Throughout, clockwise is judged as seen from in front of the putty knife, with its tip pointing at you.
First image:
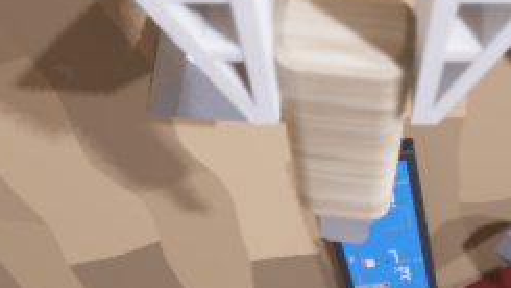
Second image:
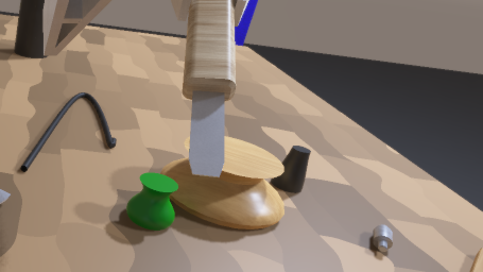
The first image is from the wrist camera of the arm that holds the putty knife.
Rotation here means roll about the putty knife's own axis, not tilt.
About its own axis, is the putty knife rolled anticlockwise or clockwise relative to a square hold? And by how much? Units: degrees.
anticlockwise, 6°
